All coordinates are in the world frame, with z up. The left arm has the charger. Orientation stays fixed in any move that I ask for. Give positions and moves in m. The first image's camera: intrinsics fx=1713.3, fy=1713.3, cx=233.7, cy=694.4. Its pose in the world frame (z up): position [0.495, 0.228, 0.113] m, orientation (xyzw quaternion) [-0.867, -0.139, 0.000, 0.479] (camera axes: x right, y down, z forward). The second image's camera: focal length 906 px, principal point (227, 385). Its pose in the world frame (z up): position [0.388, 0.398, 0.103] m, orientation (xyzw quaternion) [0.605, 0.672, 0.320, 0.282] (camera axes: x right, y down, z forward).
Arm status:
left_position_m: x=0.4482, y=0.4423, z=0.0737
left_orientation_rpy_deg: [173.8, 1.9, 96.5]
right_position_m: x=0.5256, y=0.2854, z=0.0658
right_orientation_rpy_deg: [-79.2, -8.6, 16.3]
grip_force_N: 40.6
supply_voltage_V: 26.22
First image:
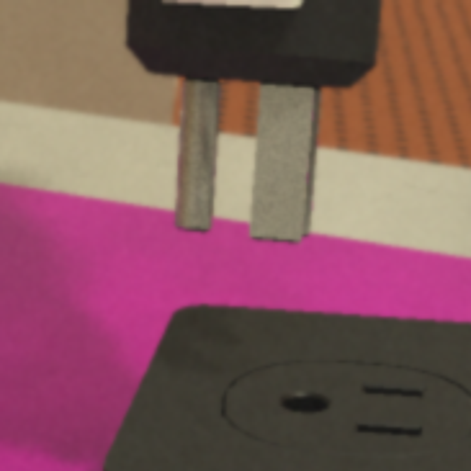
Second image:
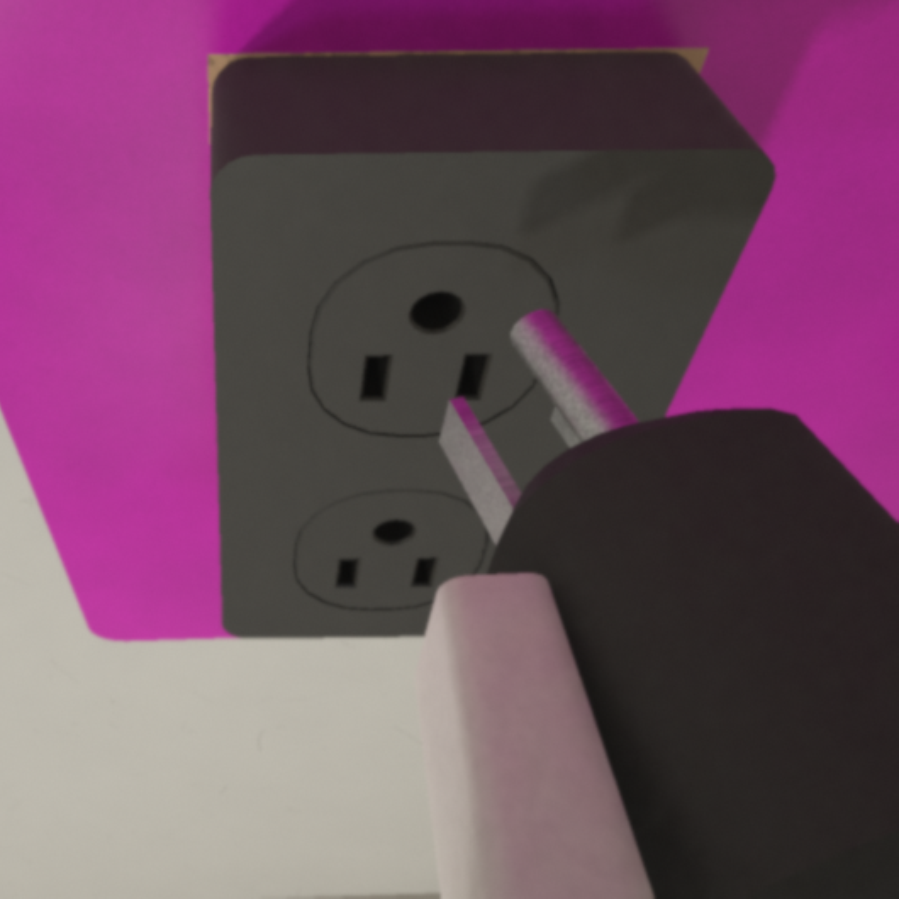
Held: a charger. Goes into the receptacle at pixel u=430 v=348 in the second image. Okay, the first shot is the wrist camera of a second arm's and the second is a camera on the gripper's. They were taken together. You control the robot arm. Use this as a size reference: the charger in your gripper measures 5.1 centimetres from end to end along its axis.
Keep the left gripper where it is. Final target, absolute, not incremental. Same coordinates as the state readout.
x=0.4482, y=0.4423, z=0.0737
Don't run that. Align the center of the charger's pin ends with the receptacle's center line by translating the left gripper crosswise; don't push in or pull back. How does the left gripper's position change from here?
x=0.0155, y=-0.0013, z=0.0017
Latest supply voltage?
26.22 V
